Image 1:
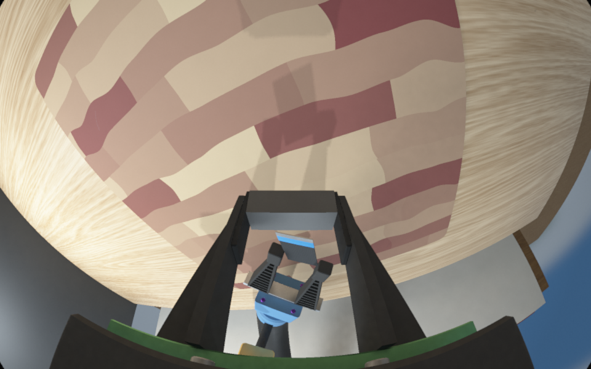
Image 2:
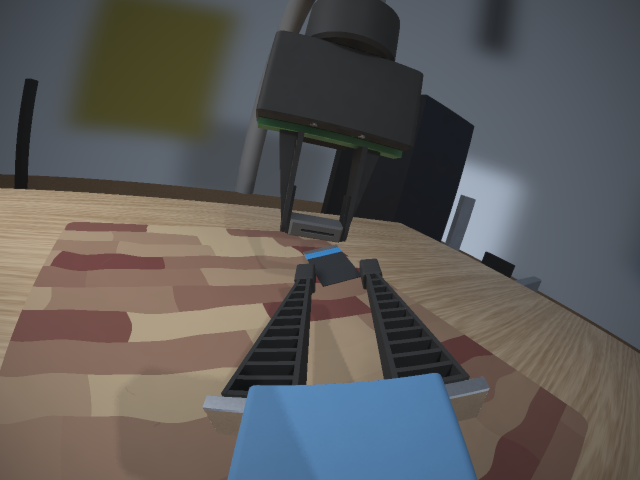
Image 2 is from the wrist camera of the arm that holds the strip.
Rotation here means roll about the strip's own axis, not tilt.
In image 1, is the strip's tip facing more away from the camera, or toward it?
Toward
